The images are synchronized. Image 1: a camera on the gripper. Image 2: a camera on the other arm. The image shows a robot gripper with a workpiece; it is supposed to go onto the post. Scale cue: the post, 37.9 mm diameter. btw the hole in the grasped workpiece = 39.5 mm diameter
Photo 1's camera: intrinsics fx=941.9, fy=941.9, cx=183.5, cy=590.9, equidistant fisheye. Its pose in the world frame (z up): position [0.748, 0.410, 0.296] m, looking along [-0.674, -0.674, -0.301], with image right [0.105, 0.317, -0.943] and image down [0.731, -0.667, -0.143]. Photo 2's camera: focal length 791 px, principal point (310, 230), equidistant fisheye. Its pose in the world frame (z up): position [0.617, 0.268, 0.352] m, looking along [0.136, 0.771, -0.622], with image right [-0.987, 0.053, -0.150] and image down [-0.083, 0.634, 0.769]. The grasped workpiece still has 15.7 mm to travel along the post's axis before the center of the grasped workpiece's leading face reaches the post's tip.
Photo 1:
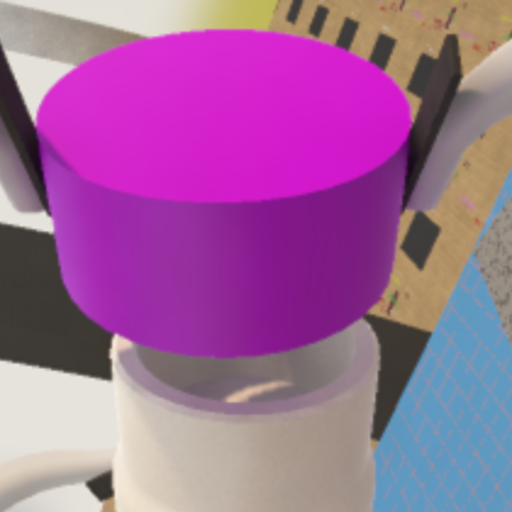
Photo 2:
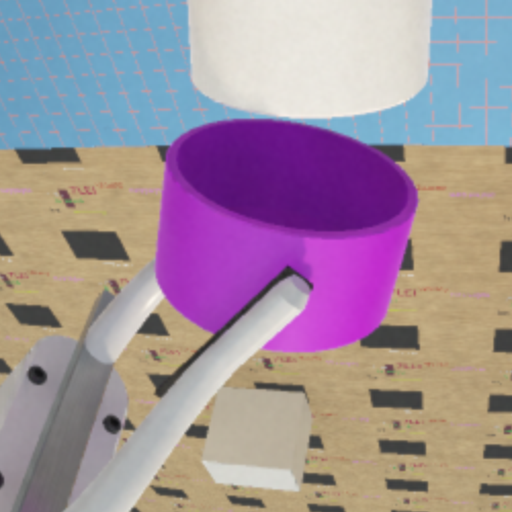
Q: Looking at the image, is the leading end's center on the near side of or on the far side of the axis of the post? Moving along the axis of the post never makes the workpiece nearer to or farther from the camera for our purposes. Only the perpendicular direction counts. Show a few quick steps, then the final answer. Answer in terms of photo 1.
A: Photo 1: leading end at (226, 246), post at (245, 338)
Photo 2: leading end at (294, 169), post at (309, 75)
Let g be the gap along the axis, d the offset away from photo 1's camera, and s the offset to the right in photo 1
s ≈ -2.5 mm
In photo 1 it looks 12.0 mm out along the axis: 0.85 g + 0.53 d + 0.01 s = 12.0
In photo 2 it looks -2.6 mm across the axis (right is positive): 1.0 d + 0.01 s = -2.6
Solving: g = 15.8 mm, d = -2.6 mm
Answer: Near side
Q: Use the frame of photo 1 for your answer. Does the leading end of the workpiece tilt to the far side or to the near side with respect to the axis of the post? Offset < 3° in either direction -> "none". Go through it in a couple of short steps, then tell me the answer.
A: If it were straight, the workpiece would be seen about 63° from end-on
It's seen about 53° from end-on
Its rear end leans 63 - 53 = 10° to the near side, so its leading end points to the far side
Answer: Far side
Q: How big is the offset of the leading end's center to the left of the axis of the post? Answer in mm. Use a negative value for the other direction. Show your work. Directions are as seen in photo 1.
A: Leading end at (226, 246), post at (245, 338)
Gap along the axis ≈ 15.7 mm
Pushed straight on, it lands at (227, 347)
Its miss has a component of 18.0 px left
Scale that way ≈ 7.18 px/mm
Offset = 18.0 / 7.18 = 2.5 mm
Answer: 2.5
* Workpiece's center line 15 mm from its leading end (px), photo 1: (224, 148)
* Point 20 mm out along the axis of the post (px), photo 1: (245, 209)
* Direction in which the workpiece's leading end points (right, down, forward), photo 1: [0.05, 0.53, 0.84]
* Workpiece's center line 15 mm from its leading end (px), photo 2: (279, 245)
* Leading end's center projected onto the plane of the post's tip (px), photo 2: (293, 80)
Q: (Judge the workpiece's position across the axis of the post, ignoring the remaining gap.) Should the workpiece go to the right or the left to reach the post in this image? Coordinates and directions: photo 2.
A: The right
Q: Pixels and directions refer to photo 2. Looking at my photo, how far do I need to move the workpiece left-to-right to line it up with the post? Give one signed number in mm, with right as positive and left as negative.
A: +2.6 mm
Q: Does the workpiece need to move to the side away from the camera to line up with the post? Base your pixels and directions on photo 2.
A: Yes
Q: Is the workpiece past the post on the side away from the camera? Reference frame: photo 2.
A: No
